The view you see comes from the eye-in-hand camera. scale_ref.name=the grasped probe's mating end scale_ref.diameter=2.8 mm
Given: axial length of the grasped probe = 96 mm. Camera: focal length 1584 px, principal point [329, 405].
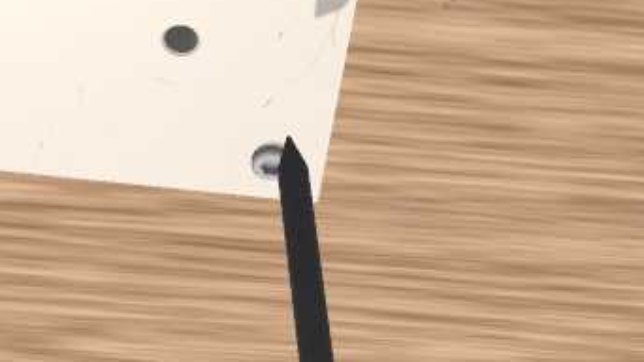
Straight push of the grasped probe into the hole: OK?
Not yet. Swing the grasped probe's tail end 6° left, pivoting on its leading end. Move the grasped probe 1.0 cm left and 0.1 cm closer to the camera. Then slide it straight in.
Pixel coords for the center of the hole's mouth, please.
[181, 41]
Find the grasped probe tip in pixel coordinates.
[288, 137]
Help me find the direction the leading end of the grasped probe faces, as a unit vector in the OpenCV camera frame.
[-0.10, -0.79, 0.61]
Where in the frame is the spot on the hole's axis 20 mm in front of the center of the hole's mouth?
[167, 191]
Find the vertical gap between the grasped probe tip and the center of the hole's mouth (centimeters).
1.1 cm
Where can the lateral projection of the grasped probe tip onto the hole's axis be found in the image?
[174, 120]
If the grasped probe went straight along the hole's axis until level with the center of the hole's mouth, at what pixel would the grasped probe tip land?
[290, 58]
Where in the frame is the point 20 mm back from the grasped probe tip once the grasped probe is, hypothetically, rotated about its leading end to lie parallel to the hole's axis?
[284, 303]
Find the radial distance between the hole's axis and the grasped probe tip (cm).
1.0 cm
